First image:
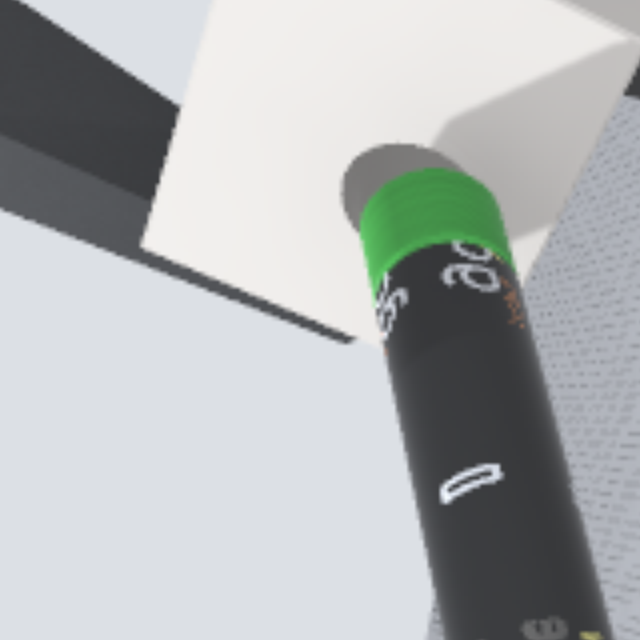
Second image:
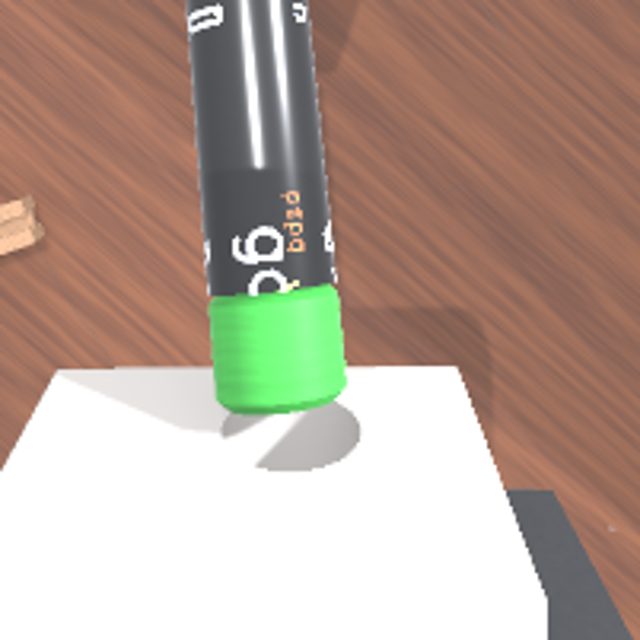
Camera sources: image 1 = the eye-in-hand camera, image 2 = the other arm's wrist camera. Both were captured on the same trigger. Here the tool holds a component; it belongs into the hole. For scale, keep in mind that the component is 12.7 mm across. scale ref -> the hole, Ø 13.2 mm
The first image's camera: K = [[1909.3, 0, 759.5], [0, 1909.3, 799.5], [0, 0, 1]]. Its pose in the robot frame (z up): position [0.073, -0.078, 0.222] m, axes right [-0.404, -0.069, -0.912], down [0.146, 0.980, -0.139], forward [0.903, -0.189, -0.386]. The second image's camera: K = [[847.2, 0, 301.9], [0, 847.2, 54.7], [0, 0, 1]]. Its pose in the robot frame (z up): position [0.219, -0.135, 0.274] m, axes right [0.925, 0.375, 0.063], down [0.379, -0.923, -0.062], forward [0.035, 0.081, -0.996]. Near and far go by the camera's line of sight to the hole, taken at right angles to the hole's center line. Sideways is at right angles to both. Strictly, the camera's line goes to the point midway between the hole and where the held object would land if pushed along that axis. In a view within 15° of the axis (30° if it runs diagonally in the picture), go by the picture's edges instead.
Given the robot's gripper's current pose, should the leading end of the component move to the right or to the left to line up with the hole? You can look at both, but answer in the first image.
Left
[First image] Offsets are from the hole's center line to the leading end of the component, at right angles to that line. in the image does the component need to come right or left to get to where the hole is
left
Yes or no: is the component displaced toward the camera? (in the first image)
Yes
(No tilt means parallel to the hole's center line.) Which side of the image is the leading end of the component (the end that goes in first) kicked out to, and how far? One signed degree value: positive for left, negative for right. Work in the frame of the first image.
19°
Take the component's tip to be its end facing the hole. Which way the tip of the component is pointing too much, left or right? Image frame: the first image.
It points too much to the left.
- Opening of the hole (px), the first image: [413, 206]
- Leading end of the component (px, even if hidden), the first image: [429, 220]
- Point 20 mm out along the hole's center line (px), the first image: [368, 353]
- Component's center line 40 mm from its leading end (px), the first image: [508, 551]
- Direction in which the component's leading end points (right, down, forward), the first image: [-0.25, -0.81, 0.52]
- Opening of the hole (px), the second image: [291, 429]
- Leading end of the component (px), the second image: [282, 401]
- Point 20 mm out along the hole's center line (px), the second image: [290, 225]
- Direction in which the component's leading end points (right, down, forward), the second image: [0.10, 0.98, -0.19]
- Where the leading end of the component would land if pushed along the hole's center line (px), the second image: [282, 419]
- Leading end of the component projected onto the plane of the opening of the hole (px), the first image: [433, 207]
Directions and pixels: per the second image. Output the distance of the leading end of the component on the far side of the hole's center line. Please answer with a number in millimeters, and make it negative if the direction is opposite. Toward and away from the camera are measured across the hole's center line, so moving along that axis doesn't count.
1.6
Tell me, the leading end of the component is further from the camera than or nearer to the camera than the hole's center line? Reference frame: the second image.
Further
